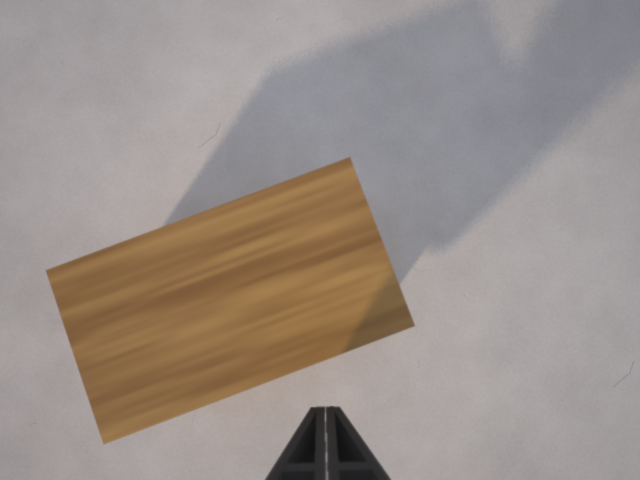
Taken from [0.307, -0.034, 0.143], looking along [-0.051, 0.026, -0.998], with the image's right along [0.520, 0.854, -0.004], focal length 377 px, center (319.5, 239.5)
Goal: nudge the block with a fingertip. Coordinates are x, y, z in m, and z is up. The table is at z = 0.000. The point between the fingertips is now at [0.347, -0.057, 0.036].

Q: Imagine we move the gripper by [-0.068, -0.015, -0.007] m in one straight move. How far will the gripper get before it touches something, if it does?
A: About 0.015 m
